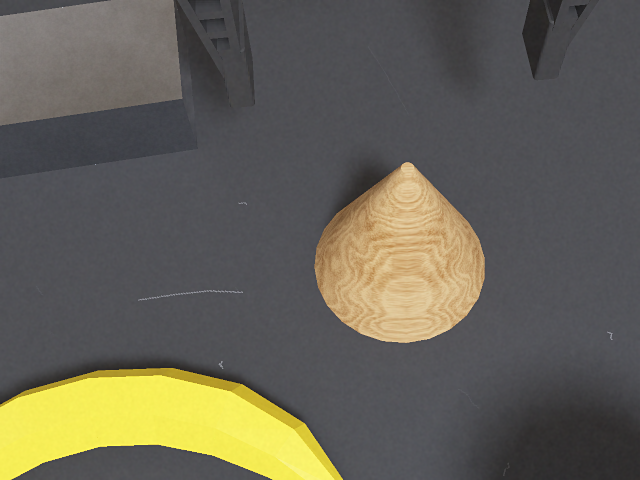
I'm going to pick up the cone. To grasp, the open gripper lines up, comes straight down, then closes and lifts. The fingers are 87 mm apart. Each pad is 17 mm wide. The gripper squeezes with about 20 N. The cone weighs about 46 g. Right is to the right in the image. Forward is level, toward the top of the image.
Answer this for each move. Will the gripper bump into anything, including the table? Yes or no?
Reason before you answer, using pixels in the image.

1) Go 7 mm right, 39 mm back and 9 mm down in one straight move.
Path of the gripper's tip: (390, 68) to (417, 189)
Height above the table: 77 mm to 68 mm
Nothing is in the way.
Answer: No
